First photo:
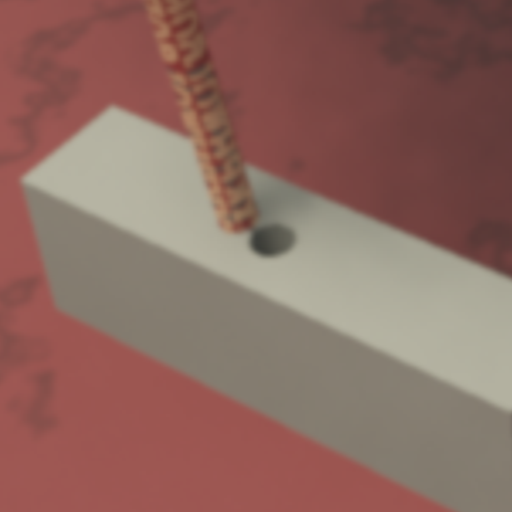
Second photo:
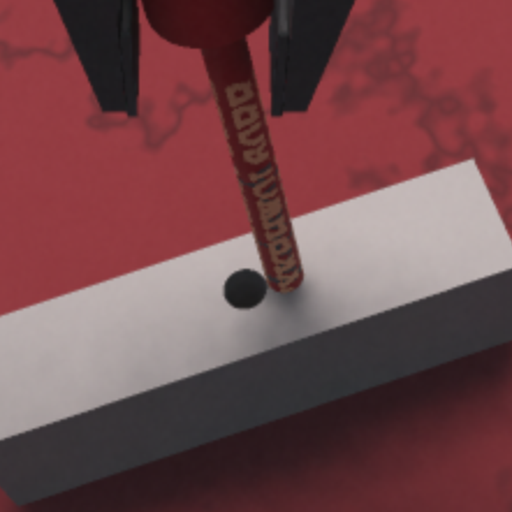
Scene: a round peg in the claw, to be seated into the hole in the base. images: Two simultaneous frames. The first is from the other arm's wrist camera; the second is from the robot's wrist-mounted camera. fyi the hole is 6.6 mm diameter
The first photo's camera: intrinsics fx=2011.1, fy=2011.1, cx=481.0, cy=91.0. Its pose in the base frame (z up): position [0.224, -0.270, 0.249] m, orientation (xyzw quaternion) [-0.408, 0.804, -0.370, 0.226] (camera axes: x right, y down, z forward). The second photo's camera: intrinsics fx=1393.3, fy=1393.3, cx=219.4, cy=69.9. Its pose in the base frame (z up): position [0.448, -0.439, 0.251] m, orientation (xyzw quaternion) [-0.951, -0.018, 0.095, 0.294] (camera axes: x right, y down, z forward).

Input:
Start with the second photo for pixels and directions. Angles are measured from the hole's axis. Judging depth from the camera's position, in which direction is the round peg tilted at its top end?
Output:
Away from the camera's position
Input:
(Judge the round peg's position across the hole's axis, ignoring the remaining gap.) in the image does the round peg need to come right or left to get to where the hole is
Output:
left
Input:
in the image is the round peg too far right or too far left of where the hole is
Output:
too far right
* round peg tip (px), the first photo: (239, 220)
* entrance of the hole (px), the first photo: (272, 240)
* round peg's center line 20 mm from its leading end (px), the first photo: (206, 115)
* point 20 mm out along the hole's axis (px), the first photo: (253, 127)
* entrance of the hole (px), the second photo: (245, 289)
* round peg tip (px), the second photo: (285, 277)
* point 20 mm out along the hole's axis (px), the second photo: (222, 225)
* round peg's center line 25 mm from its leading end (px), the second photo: (259, 178)
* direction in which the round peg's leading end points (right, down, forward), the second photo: [0.18, 0.64, 0.74]
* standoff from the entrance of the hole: 0 mm
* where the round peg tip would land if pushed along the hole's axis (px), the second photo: (285, 278)
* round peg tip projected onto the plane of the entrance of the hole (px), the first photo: (239, 222)
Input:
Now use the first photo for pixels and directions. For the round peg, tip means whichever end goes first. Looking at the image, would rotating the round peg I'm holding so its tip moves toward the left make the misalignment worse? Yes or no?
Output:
No
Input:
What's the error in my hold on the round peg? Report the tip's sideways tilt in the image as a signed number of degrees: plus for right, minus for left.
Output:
5°
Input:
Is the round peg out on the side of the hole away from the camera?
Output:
Yes
